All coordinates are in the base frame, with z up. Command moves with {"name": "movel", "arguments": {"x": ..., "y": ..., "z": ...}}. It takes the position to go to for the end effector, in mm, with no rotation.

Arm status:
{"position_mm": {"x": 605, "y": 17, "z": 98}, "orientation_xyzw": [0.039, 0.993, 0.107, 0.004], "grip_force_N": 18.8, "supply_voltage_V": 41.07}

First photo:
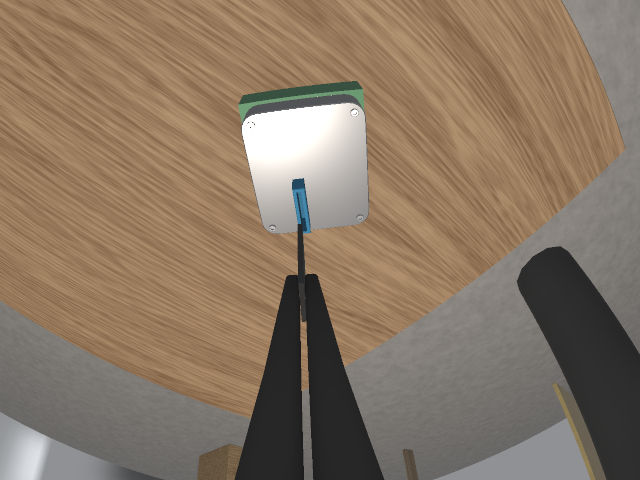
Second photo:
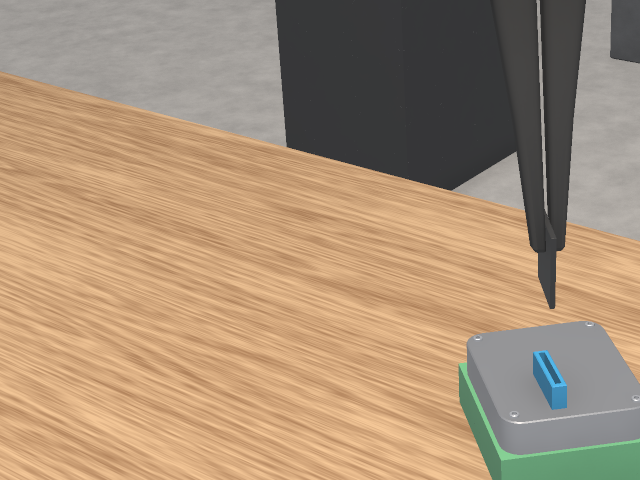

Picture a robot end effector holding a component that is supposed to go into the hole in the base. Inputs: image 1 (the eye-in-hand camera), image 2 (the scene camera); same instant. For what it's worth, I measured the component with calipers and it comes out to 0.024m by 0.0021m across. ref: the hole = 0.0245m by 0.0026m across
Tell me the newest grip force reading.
18.8 N
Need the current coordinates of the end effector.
{"x": 605, "y": 17, "z": 98}
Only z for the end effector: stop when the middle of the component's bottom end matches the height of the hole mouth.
{"name": "movel", "arguments": {"x": 605, "y": 17, "z": 66}}
